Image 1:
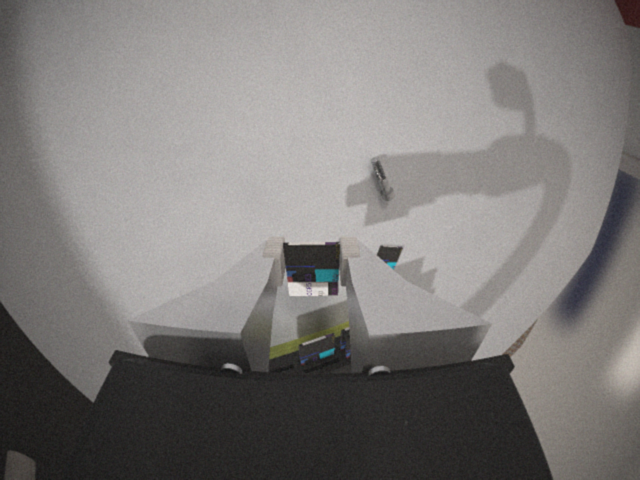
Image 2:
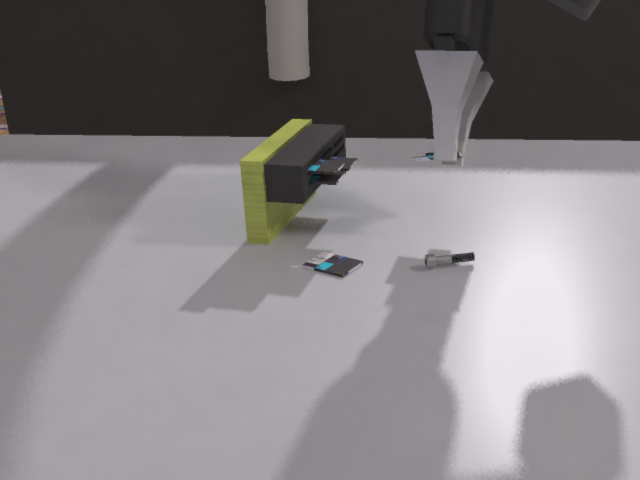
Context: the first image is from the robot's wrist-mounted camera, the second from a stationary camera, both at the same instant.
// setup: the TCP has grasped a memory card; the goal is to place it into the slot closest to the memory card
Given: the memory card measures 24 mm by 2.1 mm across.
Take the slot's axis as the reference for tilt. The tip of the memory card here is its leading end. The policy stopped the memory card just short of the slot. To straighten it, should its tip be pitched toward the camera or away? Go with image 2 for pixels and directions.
Its tip should be pitched away from the camera.

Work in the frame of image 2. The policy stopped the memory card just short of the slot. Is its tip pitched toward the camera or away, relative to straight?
Its tip is pitched toward the camera.

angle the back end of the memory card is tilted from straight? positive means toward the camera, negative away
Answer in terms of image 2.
-2°

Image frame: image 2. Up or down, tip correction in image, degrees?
Up 7°

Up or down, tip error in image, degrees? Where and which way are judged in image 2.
Down 7°

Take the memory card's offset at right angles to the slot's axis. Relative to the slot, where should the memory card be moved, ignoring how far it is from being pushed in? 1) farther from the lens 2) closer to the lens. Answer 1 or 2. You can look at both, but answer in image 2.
2

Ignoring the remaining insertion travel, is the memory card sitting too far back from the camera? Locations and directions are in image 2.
Yes.

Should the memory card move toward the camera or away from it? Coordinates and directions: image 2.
toward
